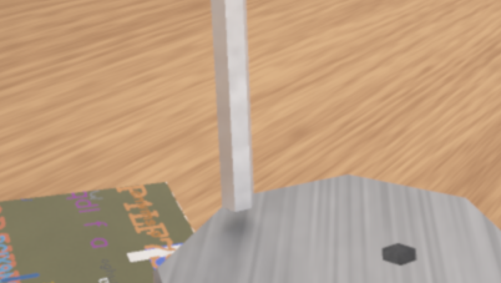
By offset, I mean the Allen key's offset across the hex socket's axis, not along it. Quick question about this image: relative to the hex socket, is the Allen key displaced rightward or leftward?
It's displaced leftward.
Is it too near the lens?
No
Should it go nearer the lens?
Yes
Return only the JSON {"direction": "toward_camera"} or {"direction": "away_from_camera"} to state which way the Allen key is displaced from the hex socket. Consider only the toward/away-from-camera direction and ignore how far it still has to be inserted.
{"direction": "away_from_camera"}
